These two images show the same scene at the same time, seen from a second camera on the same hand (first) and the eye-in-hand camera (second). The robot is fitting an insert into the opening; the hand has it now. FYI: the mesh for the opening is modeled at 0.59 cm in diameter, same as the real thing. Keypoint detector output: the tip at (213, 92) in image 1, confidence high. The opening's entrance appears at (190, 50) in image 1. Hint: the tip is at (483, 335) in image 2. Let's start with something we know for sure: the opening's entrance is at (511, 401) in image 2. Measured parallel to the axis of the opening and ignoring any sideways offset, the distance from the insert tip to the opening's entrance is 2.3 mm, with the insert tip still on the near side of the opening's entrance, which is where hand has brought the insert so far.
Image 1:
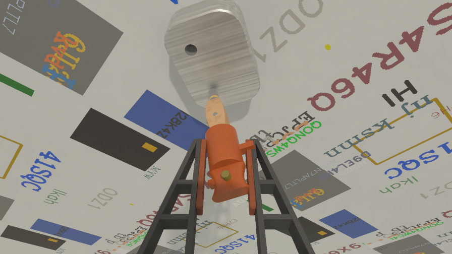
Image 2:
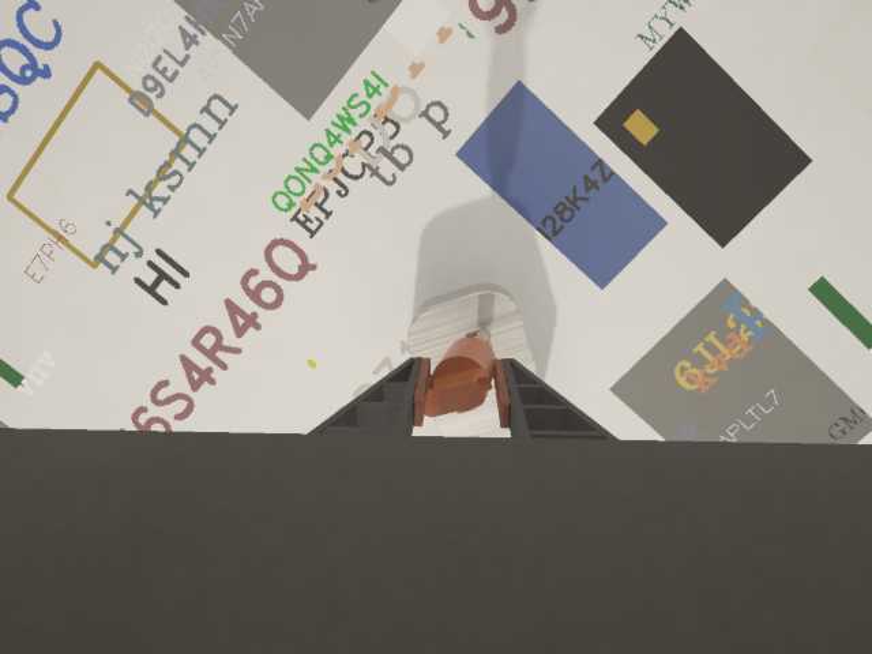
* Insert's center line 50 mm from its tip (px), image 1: (227, 168)
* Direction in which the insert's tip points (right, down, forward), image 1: [-0.15, -0.71, 0.69]
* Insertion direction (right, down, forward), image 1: [0.00, -0.70, 0.71]
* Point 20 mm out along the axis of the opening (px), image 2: (516, 425)
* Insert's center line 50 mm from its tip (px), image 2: (460, 383)
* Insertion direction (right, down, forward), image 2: [0.05, -0.25, 0.97]
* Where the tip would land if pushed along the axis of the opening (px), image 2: (483, 334)
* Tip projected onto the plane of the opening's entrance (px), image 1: (213, 89)
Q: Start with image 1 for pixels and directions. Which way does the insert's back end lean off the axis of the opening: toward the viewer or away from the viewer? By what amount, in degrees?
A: 0°
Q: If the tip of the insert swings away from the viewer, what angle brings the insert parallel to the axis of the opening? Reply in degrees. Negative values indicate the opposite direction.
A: 0
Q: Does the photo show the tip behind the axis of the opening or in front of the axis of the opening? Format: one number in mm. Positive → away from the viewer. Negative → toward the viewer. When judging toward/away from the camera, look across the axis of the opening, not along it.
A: 21.7
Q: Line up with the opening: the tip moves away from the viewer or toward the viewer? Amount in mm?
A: Toward, 21.7 mm
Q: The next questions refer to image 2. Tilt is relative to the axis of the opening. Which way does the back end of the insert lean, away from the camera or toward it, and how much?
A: Toward the camera, 3 degrees.
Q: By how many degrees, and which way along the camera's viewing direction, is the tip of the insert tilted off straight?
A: 3° away from the camera
